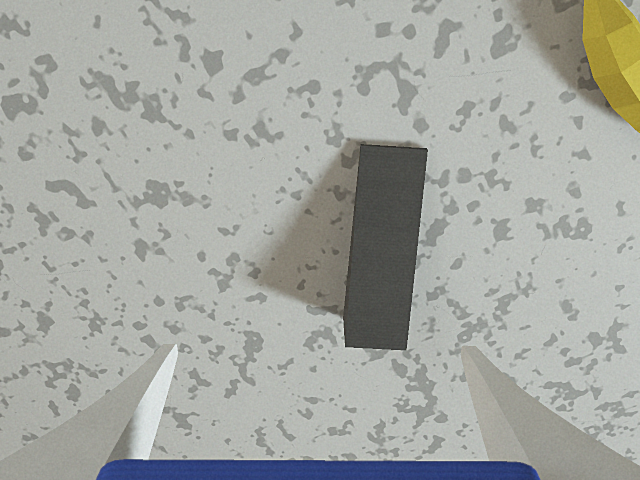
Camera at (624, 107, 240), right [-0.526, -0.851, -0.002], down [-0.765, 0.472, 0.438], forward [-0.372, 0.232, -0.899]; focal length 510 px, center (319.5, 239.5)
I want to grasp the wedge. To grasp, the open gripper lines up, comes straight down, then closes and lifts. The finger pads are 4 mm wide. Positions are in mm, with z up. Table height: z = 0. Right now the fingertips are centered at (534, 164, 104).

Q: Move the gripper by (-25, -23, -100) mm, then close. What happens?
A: It's held firmly, and lifts cleanly.

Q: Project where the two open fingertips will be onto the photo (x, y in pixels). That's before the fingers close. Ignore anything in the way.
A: (291, 240) and (473, 241)

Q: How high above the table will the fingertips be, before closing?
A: 3 mm

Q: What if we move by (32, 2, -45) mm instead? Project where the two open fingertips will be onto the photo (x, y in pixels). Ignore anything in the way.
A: (151, 220) and (393, 221)

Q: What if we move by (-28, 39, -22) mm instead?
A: (159, 401) and (389, 403)

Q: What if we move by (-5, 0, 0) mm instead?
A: (187, 359) and (468, 361)

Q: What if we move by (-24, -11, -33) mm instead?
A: (257, 326) and (491, 327)
